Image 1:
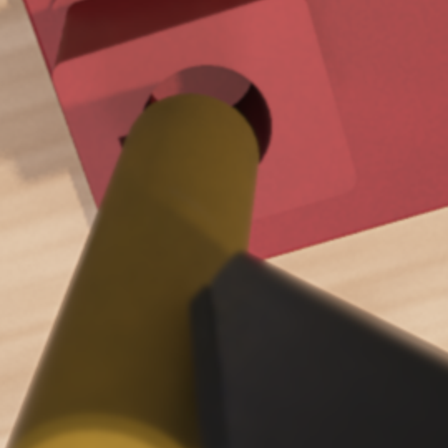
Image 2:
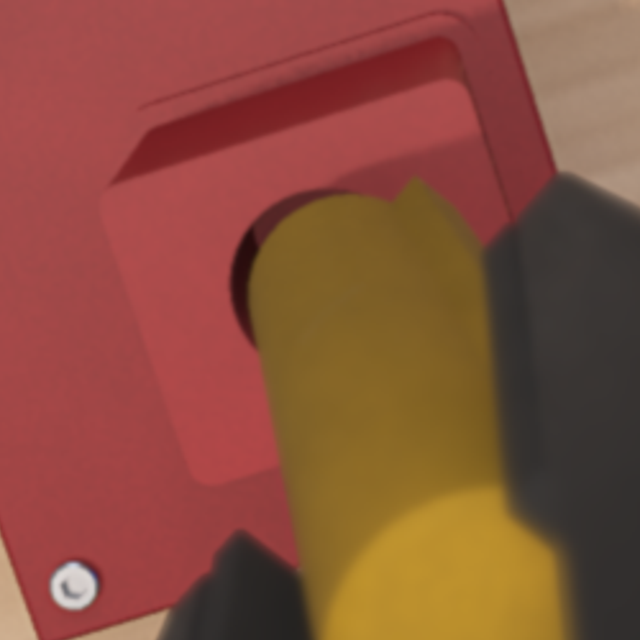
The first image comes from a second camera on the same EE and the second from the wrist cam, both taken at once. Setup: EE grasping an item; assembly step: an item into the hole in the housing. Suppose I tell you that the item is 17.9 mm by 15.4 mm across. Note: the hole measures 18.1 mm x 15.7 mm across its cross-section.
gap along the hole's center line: 6.8 mm
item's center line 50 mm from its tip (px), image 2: (430, 493)
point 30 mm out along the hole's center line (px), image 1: (216, 223)
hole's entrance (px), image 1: (206, 128)
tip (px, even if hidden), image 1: (191, 155)
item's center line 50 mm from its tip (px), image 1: (141, 356)
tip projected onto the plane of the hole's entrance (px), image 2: (351, 272)
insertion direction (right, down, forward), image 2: [0.01, -0.14, 0.99]

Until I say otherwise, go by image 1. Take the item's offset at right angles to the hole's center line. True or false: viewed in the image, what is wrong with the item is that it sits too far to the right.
False
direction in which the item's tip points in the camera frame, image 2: [-0.10, -0.14, 0.98]

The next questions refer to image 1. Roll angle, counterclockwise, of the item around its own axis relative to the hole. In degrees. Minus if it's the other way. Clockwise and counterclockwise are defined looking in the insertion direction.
+32.5

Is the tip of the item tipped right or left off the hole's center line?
right

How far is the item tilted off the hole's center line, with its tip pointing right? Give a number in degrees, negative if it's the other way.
+6.2
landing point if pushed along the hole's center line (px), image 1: (190, 136)
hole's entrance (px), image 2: (327, 285)
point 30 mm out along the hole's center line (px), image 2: (314, 385)
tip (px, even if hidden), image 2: (349, 291)

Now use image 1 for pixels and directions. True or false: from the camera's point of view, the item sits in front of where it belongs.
False

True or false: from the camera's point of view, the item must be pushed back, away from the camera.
False
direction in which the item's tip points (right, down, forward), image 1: [0.13, -0.36, 0.92]

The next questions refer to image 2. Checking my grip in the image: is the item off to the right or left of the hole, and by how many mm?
Right, 1.9 mm

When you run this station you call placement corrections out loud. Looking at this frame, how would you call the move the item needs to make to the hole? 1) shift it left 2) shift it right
1
